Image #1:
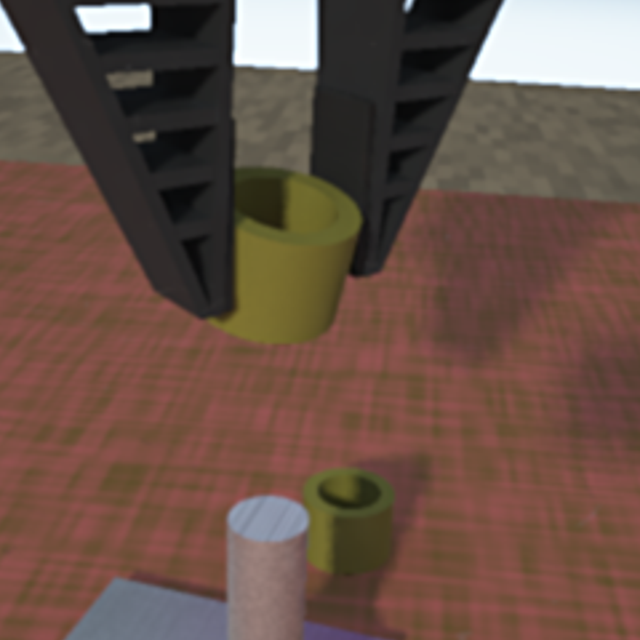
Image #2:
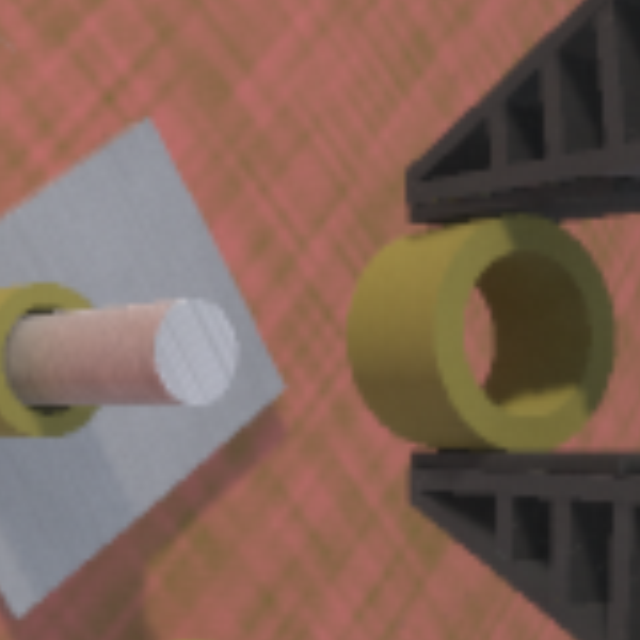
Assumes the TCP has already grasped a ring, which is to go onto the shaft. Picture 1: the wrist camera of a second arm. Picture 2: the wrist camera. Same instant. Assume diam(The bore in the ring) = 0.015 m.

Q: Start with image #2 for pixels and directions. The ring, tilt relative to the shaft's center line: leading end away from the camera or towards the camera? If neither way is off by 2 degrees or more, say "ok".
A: Away

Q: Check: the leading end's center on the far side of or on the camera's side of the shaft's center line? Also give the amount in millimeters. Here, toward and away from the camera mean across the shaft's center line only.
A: 2.1 mm to the far side

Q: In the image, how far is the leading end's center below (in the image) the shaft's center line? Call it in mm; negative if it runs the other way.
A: 0.0
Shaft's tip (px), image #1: (268, 518)
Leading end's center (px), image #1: (263, 301)
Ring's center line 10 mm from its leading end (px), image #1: (276, 242)
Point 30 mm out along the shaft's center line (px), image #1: (272, 344)
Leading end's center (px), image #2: (434, 338)
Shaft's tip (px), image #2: (196, 352)
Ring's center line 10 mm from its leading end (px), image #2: (491, 335)
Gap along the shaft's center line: 36.0 mm
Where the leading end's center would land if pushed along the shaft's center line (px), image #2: (210, 351)
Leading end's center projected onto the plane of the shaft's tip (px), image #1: (259, 512)

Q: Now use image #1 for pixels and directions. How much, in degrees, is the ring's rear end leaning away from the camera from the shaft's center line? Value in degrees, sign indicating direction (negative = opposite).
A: -11

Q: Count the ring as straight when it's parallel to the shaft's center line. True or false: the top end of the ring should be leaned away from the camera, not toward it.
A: True
